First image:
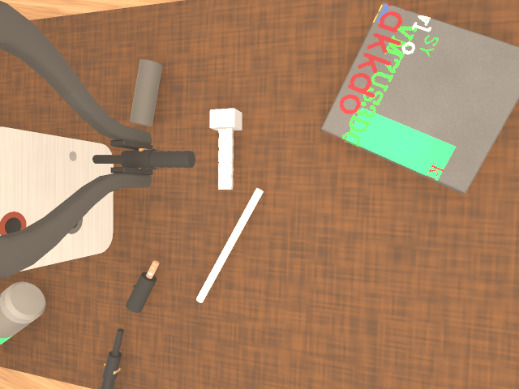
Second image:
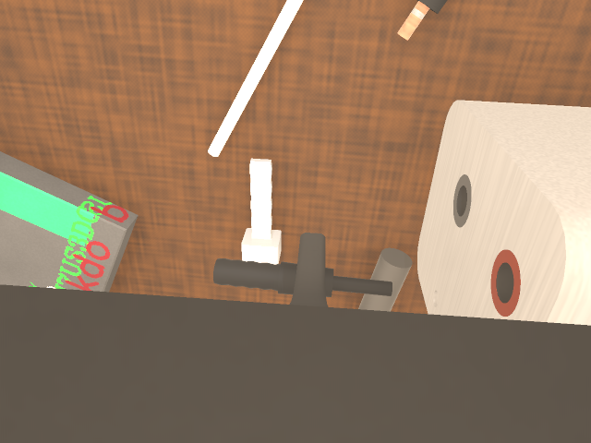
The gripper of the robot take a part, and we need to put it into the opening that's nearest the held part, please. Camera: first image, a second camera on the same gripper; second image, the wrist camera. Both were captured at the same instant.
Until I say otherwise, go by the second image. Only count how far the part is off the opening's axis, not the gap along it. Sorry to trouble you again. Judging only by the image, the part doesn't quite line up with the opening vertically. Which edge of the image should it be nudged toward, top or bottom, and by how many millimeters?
Bottom, 2 mm
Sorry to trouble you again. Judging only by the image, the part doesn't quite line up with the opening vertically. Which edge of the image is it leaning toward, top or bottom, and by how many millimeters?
Top, 2 mm
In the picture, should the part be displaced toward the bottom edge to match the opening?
Yes
